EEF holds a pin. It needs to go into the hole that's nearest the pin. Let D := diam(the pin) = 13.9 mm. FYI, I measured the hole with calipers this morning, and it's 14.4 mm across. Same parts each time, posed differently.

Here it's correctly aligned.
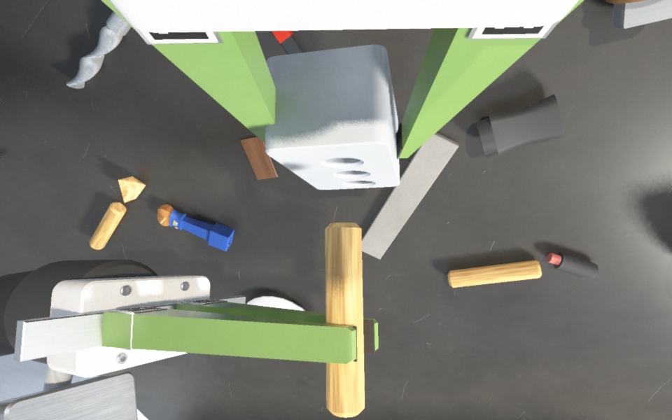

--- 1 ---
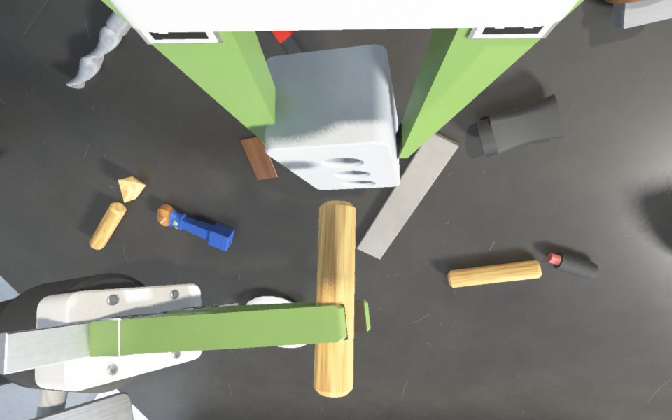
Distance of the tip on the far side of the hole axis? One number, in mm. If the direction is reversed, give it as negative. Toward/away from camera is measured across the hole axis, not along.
-1
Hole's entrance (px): [342, 163]
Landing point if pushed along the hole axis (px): [337, 162]
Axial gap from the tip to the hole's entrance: 16 mm

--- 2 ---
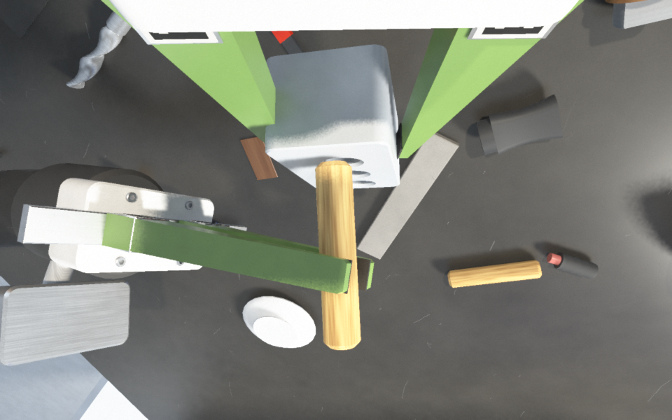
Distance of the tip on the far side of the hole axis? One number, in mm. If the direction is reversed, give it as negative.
-5
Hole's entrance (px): [342, 163]
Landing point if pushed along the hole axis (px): [333, 160]
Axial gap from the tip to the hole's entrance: 1 mm
